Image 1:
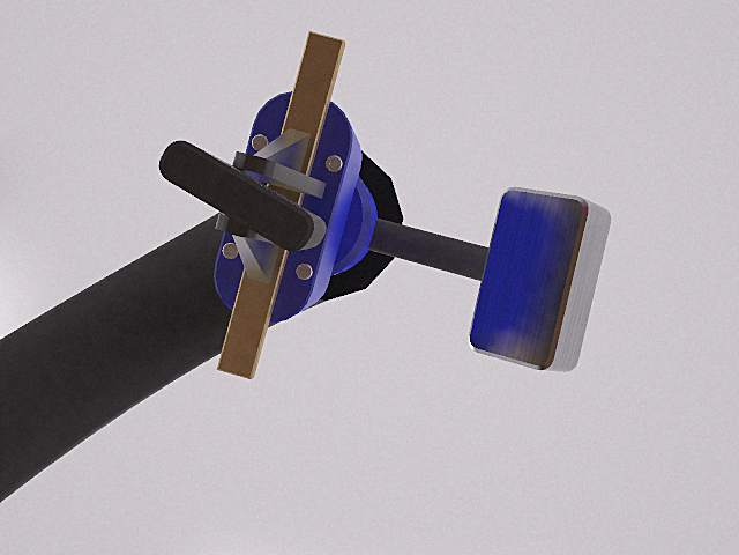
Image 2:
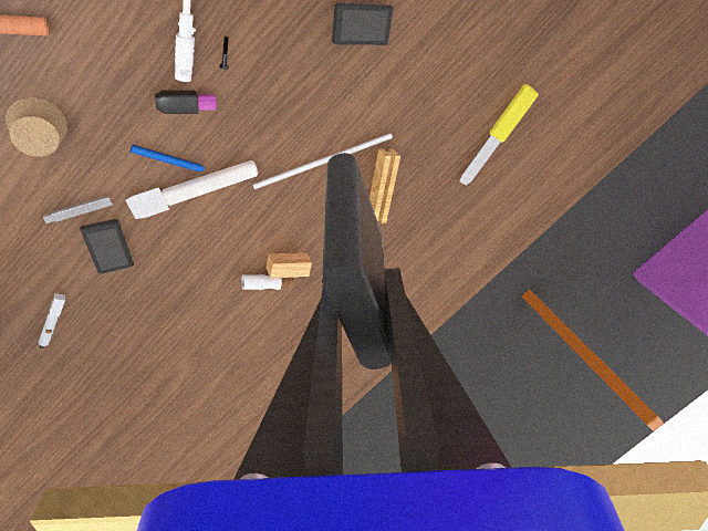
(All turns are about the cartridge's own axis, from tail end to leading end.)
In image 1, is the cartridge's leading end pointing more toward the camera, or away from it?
toward
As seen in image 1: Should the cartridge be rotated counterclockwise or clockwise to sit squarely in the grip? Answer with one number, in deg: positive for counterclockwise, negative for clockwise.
15
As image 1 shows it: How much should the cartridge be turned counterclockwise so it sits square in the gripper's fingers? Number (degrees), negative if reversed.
15
